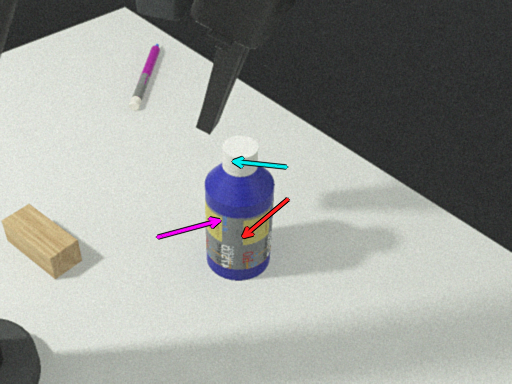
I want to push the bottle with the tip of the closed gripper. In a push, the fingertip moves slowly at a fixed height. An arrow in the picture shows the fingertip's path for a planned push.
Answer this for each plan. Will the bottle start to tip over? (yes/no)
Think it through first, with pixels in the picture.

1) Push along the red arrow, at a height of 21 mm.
Center of mass: [239, 214]
Path: [287, 199] to [243, 236]
The push is 21 mm up, and the edge of the base is 29 mm past the center of mass.
Tipping takes table friction over about 1.4, and most tables have less.
Answer: no
